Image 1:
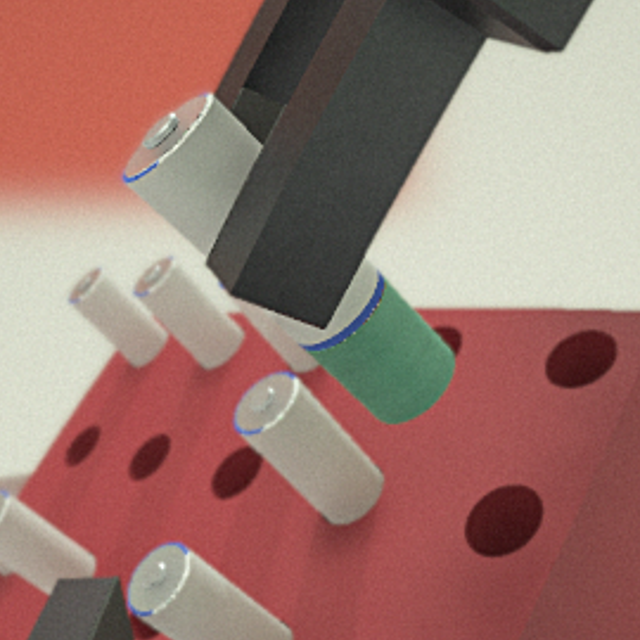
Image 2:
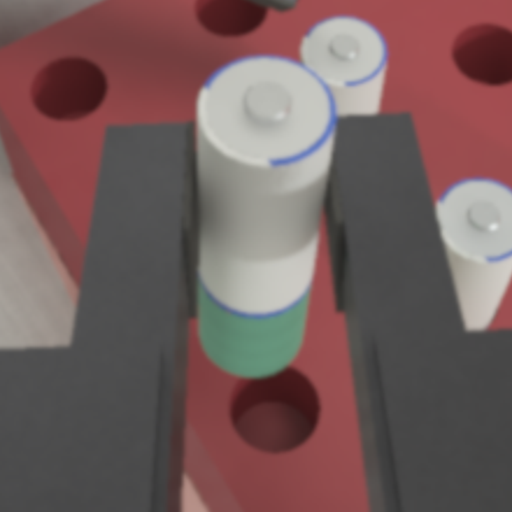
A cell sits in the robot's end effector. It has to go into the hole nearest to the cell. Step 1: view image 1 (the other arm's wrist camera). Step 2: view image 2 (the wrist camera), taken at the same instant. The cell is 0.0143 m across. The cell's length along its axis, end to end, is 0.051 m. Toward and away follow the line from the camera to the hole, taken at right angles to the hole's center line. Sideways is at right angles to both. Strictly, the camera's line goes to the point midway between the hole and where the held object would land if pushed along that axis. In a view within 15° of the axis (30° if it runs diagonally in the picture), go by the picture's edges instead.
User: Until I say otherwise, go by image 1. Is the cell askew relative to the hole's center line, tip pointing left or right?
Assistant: Right
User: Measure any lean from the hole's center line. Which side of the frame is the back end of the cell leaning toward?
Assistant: Left
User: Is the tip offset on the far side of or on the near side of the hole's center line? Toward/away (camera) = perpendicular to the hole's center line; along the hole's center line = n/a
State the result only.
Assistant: Near side
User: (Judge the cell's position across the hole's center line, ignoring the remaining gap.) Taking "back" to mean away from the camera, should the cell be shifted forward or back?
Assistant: back
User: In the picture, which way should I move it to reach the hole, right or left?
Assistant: left
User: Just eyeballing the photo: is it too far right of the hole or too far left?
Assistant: It's too far right.
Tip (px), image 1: [413, 384]
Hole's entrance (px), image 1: [503, 520]
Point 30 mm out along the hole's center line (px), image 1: [421, 414]
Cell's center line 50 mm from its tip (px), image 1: [164, 134]
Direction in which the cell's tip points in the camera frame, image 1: [0.59, 0.48, 0.65]
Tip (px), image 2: [251, 329]
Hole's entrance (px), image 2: [274, 407]
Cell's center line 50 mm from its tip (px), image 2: [267, 106]
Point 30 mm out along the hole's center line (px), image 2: [277, 340]
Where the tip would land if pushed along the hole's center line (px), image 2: [251, 416]
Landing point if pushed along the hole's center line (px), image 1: [521, 527]
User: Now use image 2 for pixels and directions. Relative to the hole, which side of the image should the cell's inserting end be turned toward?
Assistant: Right
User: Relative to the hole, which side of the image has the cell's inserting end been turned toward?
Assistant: Left
